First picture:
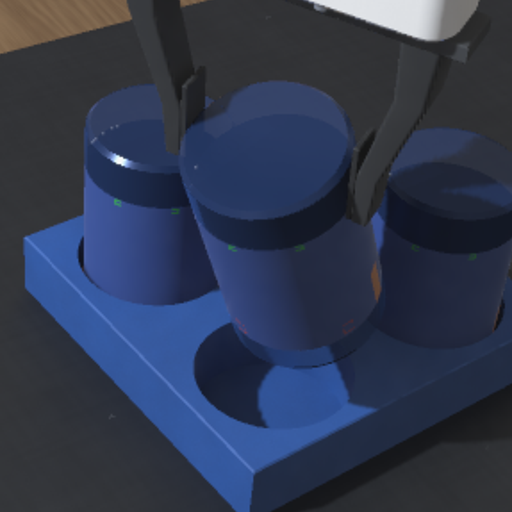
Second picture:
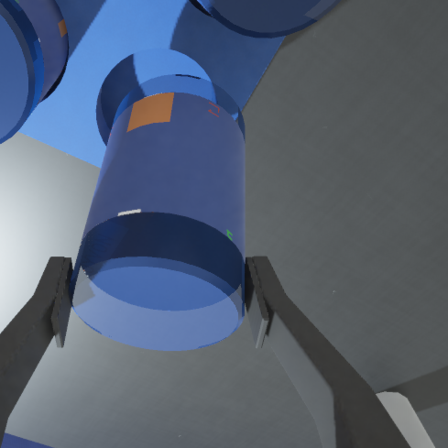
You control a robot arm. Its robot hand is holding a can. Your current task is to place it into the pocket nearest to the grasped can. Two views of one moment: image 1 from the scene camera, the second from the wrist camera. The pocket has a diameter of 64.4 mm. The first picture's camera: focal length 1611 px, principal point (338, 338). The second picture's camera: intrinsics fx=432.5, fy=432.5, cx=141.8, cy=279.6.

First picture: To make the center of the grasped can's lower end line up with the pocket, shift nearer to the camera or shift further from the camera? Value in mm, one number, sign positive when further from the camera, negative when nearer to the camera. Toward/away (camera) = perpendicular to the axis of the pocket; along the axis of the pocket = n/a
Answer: 0.5
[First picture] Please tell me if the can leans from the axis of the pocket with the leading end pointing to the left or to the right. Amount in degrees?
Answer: 13° right
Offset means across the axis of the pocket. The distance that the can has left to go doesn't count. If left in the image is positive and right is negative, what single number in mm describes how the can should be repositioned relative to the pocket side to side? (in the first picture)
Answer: +9.9 mm
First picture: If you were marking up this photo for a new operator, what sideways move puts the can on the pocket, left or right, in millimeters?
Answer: Left, 9.9 mm
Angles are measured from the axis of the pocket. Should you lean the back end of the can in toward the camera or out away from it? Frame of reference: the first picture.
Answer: away
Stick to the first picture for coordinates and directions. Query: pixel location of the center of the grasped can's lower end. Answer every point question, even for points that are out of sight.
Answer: (308, 305)
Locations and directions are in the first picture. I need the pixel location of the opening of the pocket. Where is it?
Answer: (274, 370)
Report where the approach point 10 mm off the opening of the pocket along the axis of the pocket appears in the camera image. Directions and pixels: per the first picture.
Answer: (276, 352)
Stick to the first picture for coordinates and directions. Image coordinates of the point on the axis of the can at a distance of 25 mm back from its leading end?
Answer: (298, 267)
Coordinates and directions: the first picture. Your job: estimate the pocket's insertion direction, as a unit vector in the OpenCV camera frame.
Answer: [-0.12, 0.73, 0.67]
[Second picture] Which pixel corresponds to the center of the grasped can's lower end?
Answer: (178, 133)
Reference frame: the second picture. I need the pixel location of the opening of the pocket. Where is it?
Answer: (156, 116)
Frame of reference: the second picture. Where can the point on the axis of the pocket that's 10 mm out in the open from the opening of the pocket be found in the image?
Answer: (156, 122)
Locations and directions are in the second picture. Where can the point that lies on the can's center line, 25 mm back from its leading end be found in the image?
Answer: (173, 171)
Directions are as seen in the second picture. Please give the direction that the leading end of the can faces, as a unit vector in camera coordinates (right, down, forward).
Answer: [0.13, -0.83, 0.55]
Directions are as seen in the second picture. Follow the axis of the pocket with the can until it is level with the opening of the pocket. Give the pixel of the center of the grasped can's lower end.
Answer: (174, 110)
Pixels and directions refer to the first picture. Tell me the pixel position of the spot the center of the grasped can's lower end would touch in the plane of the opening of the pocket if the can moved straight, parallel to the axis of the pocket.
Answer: (299, 374)
